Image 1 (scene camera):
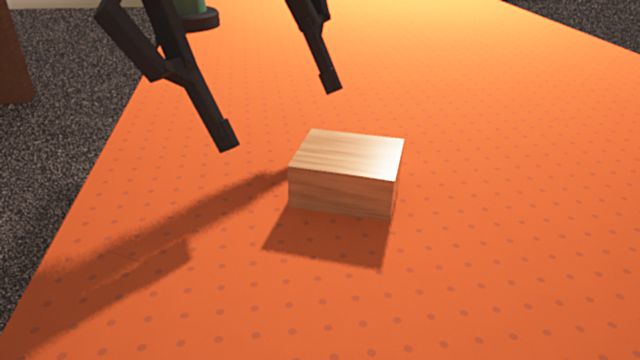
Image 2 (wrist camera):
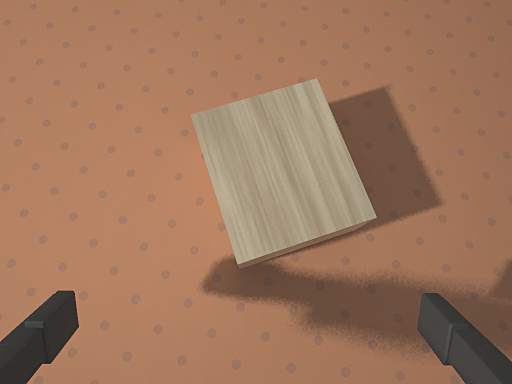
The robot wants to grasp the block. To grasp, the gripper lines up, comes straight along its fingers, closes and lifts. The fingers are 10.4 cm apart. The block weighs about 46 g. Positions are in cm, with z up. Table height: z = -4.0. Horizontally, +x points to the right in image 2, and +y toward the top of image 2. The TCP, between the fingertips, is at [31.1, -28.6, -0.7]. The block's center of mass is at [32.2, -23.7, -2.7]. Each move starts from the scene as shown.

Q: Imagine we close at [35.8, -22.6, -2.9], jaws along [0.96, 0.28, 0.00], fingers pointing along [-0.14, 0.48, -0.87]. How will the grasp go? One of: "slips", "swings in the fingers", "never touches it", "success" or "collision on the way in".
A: collision on the way in

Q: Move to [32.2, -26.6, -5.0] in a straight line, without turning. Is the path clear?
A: No.

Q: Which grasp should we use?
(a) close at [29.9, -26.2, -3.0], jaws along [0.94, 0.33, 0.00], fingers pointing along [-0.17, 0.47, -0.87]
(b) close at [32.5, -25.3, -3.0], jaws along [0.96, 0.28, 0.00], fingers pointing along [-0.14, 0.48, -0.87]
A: (b)

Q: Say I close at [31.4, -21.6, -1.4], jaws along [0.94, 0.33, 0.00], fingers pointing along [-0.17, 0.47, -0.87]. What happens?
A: It's held firmly, and lifts cleanly.

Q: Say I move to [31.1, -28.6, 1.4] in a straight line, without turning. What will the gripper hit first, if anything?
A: Nothing

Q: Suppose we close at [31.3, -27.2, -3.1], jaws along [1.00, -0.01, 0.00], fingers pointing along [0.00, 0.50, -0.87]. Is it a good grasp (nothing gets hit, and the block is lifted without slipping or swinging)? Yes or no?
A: No

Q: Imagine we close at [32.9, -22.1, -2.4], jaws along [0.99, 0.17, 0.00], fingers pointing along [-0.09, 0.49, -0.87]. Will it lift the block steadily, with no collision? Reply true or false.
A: true

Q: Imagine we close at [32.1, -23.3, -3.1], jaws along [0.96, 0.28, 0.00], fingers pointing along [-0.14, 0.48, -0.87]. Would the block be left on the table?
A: No.

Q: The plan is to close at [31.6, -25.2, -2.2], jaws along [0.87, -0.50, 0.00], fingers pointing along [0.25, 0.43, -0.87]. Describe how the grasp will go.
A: It slips out as the fingers close.

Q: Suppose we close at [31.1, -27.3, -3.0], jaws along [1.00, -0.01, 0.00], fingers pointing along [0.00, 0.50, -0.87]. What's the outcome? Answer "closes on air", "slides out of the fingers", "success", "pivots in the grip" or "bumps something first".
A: slides out of the fingers

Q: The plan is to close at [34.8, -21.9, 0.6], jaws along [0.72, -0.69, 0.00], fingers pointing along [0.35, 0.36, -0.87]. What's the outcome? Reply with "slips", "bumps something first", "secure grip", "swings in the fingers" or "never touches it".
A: never touches it

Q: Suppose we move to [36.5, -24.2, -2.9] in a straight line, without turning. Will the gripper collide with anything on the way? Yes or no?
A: Yes

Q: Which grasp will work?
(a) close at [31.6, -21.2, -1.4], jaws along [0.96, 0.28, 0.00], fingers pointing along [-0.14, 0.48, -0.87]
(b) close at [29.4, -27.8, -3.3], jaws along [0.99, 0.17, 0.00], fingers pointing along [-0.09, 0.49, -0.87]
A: (a)

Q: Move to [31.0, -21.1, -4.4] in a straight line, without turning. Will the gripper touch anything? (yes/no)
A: yes

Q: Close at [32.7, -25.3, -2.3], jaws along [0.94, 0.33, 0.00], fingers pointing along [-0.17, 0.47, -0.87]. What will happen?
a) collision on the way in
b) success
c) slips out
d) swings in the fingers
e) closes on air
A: b
